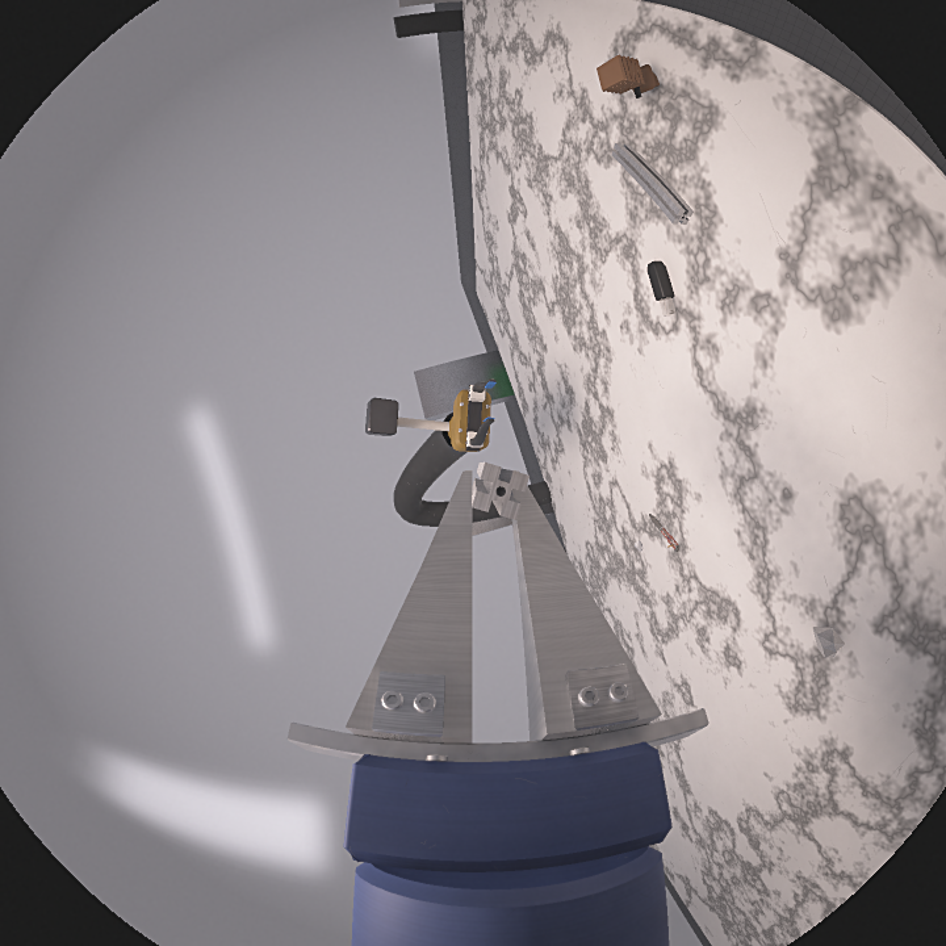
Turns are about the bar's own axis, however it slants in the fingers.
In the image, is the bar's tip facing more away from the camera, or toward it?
away

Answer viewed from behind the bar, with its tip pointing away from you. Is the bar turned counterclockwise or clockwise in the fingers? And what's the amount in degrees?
17° clockwise

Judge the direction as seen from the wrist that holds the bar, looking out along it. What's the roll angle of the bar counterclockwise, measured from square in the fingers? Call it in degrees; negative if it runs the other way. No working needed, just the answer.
-17
